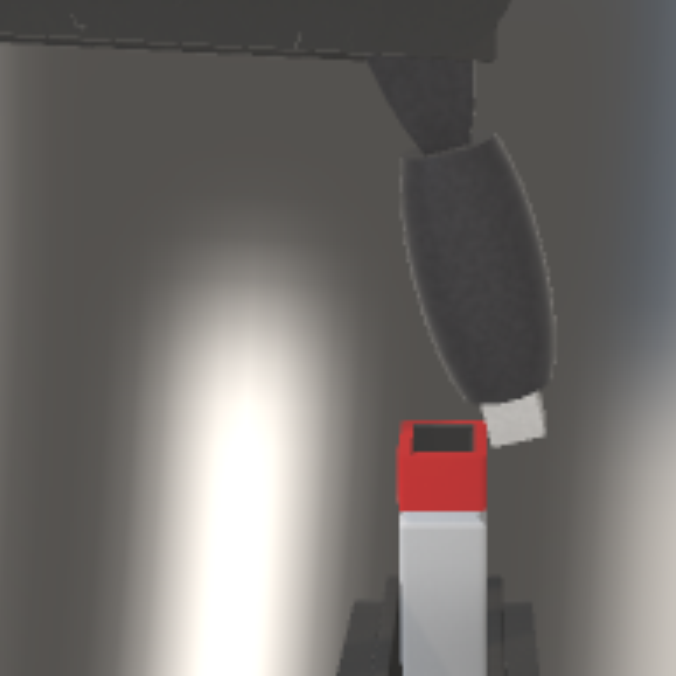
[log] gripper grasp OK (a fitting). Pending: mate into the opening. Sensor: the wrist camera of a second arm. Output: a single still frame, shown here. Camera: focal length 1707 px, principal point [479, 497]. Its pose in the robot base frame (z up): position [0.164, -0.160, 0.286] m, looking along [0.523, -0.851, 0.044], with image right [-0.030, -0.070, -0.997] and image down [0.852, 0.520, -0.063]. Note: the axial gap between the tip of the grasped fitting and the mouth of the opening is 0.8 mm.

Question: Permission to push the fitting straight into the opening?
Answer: No. Swing the fitting's back end 13° right, pivoting on its tip. Move the fitting 8.3 mm left and 0.5 mm toward the camera. Then slide it straight in.
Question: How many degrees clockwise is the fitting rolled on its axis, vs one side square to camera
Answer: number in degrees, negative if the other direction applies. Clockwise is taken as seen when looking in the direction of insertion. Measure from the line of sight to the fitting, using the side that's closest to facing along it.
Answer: 4
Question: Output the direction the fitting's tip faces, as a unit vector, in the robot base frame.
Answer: [0.95, 0.15, -0.28]
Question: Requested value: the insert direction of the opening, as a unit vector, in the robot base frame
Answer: [0.98, 0.18, -0.05]
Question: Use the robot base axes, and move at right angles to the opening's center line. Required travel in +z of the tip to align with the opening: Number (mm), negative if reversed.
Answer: 8.3
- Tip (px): [518, 429]
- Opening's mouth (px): [443, 438]
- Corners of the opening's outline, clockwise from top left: [416, 425], [472, 425], [471, 451], [413, 451]
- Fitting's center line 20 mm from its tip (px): [475, 256]
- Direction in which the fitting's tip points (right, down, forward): [0.24, 0.91, 0.35]
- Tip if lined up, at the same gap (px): [443, 431]
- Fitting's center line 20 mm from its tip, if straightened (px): [519, 250]
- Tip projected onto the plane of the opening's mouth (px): [518, 436]
